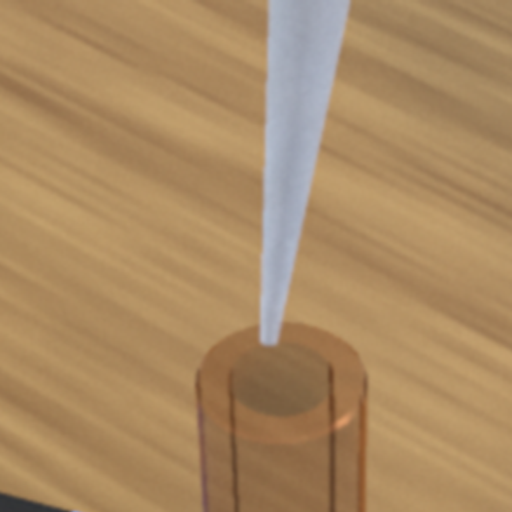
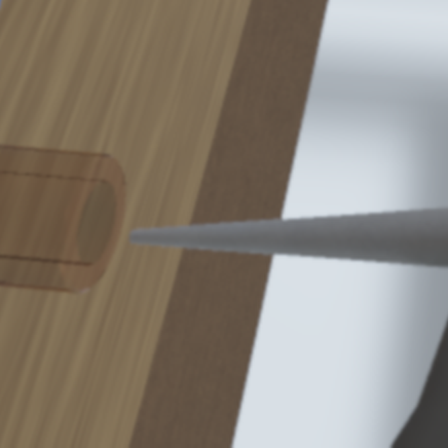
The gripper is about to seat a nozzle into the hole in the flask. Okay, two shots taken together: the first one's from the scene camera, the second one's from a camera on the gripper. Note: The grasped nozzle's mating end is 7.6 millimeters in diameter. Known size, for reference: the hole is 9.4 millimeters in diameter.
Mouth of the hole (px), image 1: (281,378)
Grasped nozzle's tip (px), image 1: (268,339)
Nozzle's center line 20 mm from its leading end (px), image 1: (290,155)
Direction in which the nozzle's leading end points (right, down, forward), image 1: [-0.12, 0.68, 0.73]
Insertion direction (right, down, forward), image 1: [-0.01, 0.64, 0.77]
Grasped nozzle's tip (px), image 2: (132,236)
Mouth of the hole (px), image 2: (97,222)
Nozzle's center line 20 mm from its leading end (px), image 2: (304,236)
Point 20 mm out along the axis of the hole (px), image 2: (271,238)
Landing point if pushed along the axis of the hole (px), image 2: (95,233)
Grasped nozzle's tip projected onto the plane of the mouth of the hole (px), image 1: (269,374)
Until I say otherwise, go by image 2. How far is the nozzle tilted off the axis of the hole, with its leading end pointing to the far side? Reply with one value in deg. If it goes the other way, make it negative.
5
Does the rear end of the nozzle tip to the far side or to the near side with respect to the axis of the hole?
Near side
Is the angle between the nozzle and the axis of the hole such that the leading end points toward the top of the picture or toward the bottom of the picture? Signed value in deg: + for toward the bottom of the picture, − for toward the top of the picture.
5
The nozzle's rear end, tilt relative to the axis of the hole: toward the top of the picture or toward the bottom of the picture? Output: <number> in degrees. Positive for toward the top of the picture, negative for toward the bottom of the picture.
5
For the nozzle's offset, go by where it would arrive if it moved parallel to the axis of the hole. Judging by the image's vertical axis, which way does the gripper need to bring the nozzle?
Up
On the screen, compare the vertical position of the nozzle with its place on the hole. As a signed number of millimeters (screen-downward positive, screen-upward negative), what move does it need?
-1.2 mm
